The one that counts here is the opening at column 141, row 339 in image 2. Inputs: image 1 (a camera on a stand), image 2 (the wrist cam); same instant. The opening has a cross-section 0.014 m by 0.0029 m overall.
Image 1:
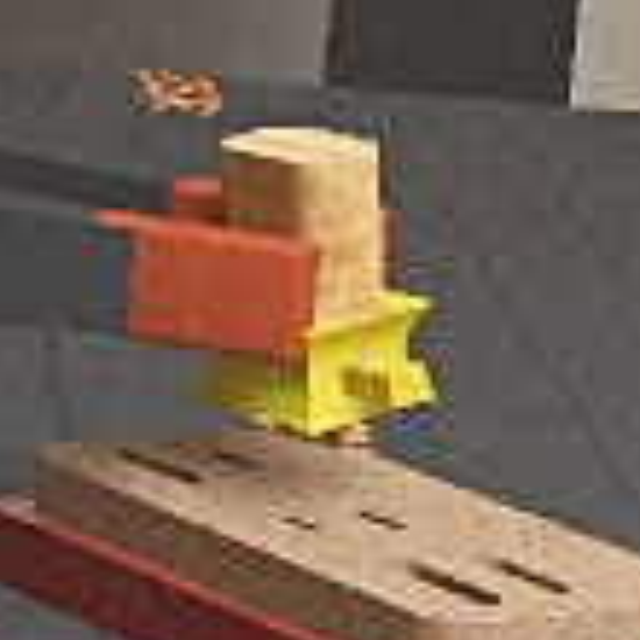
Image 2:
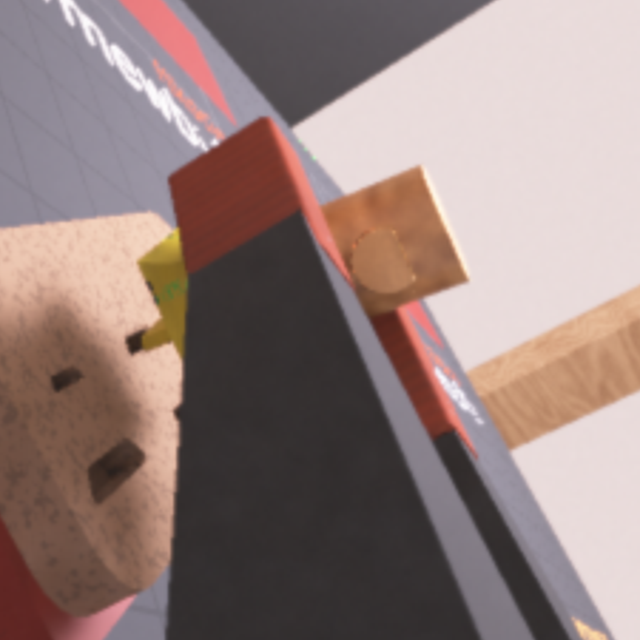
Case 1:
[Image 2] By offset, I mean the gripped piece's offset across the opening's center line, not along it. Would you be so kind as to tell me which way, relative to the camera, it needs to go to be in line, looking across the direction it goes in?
Away from the camera

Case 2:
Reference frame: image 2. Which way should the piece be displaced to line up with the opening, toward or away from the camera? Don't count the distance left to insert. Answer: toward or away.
away

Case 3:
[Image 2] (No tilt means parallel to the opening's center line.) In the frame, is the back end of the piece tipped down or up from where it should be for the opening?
down

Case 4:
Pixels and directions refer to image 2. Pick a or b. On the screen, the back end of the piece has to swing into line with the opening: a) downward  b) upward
b

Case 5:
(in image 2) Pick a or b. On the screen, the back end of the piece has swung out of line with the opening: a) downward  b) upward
a

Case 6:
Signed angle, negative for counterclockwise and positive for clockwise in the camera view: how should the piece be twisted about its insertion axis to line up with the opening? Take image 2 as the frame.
7°

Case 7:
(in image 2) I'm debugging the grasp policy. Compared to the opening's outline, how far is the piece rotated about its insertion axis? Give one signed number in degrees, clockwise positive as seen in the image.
-7°
